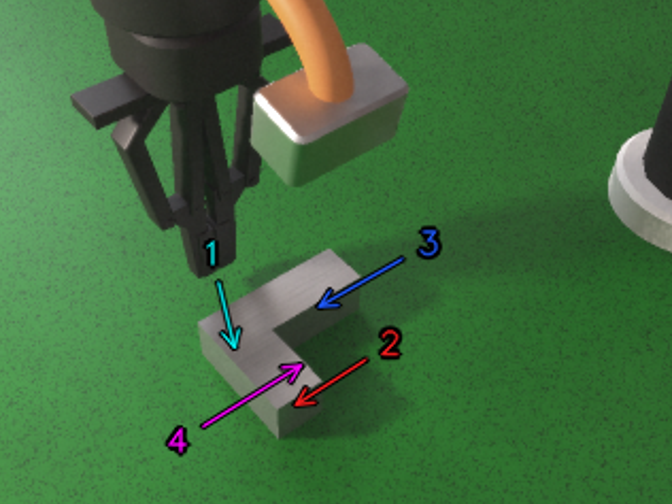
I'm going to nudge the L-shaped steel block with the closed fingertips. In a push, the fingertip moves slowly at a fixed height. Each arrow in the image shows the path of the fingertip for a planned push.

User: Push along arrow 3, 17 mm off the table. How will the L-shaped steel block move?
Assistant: It slides along with almost no turn.
